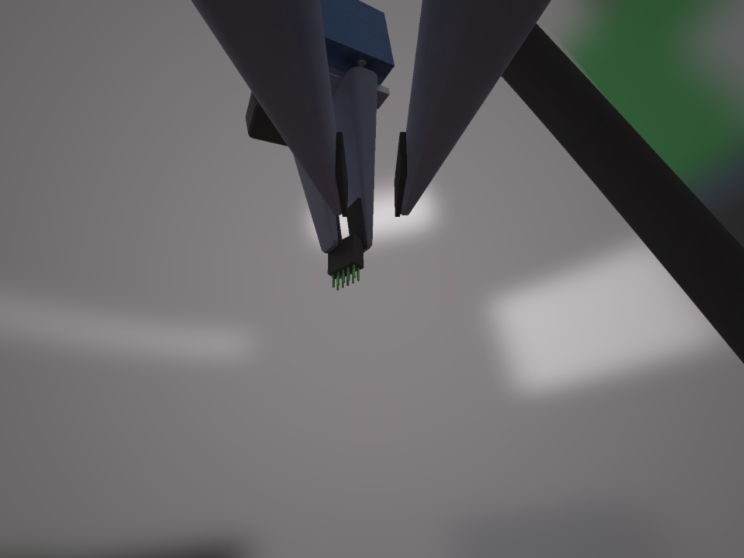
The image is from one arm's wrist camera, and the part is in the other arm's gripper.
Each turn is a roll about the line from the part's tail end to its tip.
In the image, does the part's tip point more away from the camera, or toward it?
toward
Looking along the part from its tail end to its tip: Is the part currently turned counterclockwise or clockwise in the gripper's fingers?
counterclockwise
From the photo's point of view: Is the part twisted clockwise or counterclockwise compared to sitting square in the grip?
clockwise
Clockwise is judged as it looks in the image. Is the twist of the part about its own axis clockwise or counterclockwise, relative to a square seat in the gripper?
clockwise
